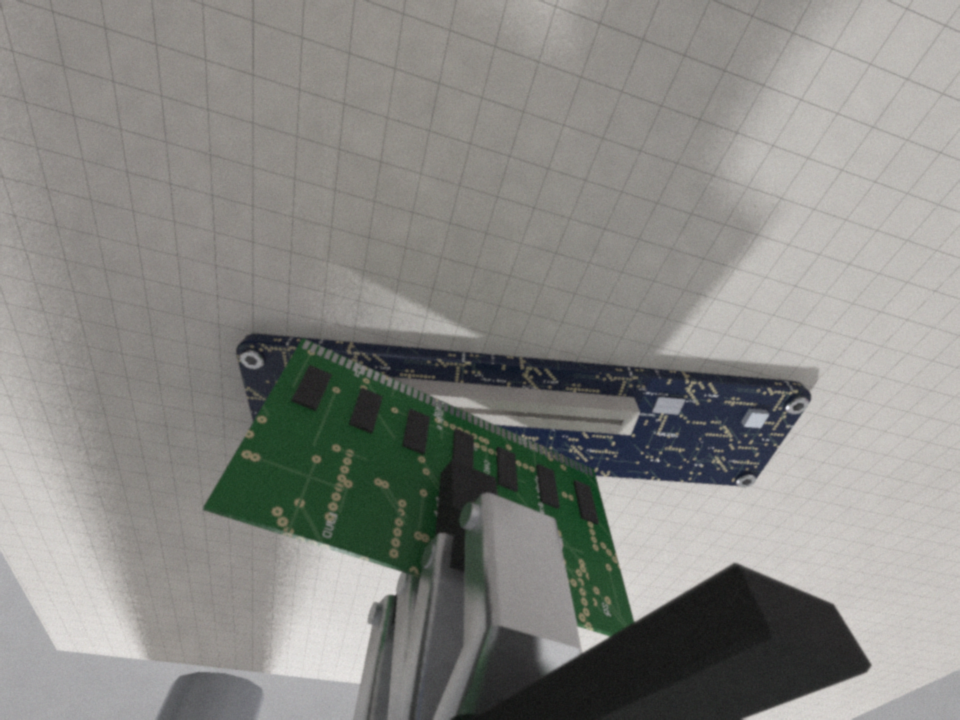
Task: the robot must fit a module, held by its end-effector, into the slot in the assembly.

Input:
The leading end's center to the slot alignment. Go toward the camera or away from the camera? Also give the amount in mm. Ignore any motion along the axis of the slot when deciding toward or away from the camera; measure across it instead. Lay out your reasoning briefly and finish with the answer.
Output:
Leading end at (463, 412), slot at (464, 410)
Gap along the axis ≈ 3.0 mm
Pushed straight in, it lands at (463, 405)
Its miss has a component of 4.6 px toward the camera
Scale that way ≈ 2.45 px/mm
Offset = 4.6 / 2.45 = 1.9 mm
Final answer: 1.9 mm away

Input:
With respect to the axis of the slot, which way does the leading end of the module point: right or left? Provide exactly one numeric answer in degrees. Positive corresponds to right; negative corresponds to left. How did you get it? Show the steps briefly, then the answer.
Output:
Leading end at (463, 412)
10 mm back along its center line: (462, 436)
If it were straight, that would be at (462, 436)
The difference has a component of 0.0 px left
At about 3.54 px/mm, that's 0.0 / 3.54 = 0.0 mm
Its back end leans asin(0.0 / 10) = 0° that way
Final answer: 0

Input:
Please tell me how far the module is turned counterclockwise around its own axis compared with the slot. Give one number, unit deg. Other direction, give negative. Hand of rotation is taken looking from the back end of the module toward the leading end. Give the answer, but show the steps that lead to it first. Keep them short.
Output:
Across its leading end, its midline runs from (311, 344) to (586, 467)
Matched to the slot, that would run from (303, 399) to (616, 424)
So it's rolled about 25° clockwise
Final answer: -25
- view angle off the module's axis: 42 deg
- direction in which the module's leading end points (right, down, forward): [0.00, -0.58, 0.81]
